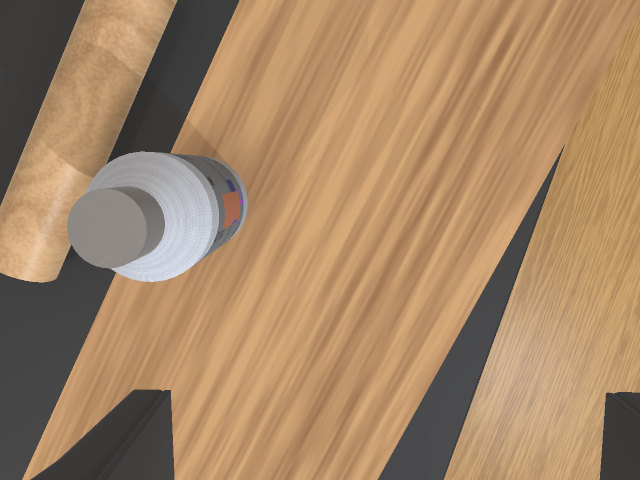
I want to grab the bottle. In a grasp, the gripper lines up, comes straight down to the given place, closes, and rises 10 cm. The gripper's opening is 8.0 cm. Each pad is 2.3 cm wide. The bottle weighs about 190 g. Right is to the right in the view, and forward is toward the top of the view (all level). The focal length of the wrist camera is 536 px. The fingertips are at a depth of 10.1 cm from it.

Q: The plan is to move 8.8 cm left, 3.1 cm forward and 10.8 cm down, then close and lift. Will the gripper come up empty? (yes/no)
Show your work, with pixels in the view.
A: Open fingertips: [25, 222] and [232, 222]
Their height above the table: 11.8 cm
Way in: clear.
The fingers overlap it by 1.9 cm from their tips.
Width at the pads: 2.7 cm
Once gripped, the pads press on it head-on.
Weight: about 190 g
Center of mass: [173, 210], 0.0 cm horizontally from the middle of where it's gripped
The pads can hold that.
Answer: no

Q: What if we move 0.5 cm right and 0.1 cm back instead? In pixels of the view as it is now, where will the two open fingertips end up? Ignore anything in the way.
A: [198, 453] and [625, 456]

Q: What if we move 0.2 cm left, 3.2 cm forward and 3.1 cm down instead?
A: [198, 253] and [536, 253]
